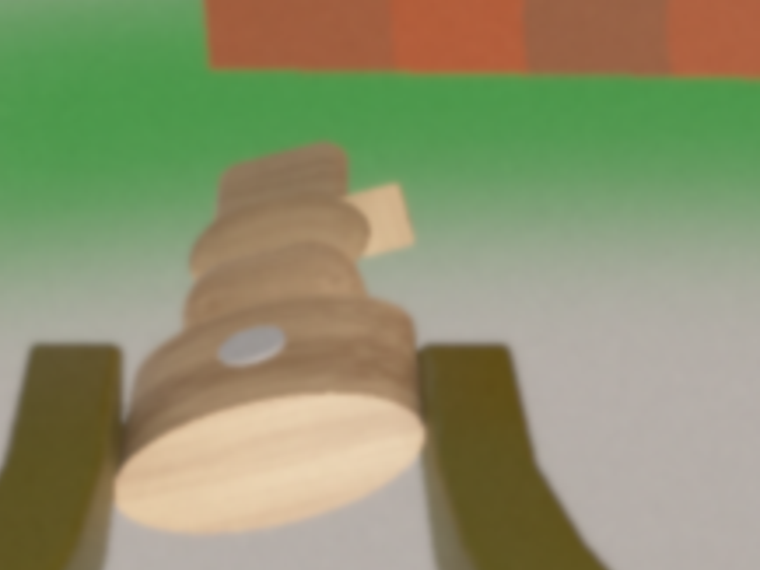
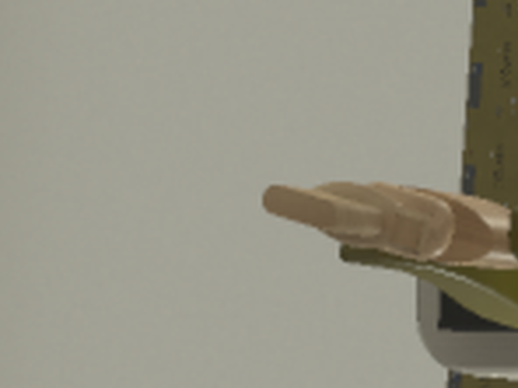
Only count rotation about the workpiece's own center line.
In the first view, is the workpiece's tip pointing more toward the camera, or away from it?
Away

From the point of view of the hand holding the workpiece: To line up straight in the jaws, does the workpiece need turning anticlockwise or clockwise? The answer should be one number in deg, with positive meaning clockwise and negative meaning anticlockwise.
16

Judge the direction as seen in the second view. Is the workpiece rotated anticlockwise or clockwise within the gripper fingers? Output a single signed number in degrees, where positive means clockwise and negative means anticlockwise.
16

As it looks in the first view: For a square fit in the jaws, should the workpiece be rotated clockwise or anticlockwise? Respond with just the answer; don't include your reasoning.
Clockwise

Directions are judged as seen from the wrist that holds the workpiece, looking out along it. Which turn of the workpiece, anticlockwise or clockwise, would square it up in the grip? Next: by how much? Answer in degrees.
Clockwise, 16°
